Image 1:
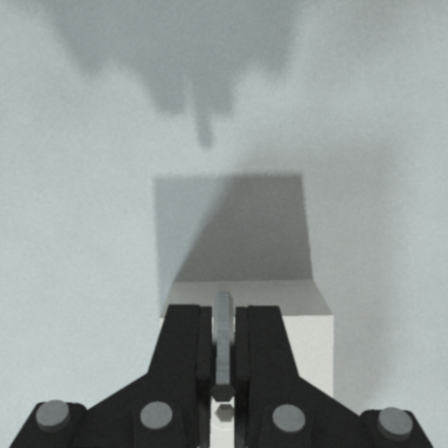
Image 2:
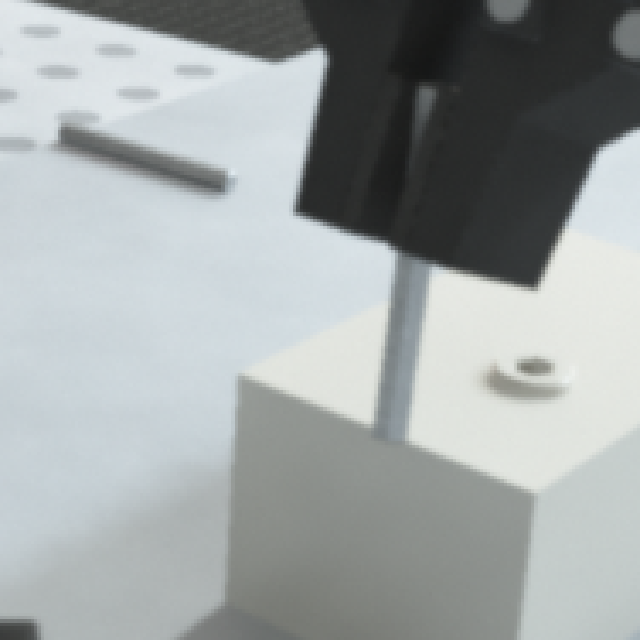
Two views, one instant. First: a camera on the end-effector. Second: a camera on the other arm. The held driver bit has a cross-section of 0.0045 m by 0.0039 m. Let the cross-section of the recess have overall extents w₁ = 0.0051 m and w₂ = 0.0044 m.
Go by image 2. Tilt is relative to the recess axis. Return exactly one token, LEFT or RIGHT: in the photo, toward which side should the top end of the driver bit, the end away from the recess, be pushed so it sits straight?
LEFT

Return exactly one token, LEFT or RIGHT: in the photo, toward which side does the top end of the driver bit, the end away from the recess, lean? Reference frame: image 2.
RIGHT

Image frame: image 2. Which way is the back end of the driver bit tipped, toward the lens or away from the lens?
Away from the lens

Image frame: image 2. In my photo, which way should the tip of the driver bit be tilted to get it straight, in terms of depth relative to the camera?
Away from the camera

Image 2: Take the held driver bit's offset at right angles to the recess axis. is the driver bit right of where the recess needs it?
no

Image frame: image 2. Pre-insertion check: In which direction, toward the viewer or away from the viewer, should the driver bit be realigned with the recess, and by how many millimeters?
Away from the viewer, 25.3 mm
